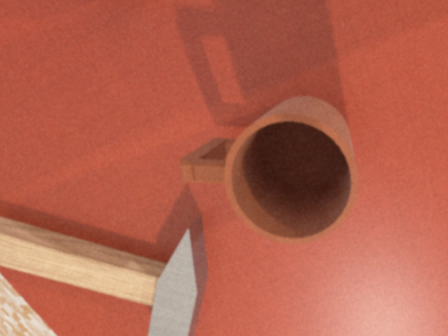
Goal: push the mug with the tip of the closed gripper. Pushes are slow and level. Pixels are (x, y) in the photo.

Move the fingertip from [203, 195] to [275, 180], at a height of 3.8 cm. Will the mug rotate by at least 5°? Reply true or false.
true
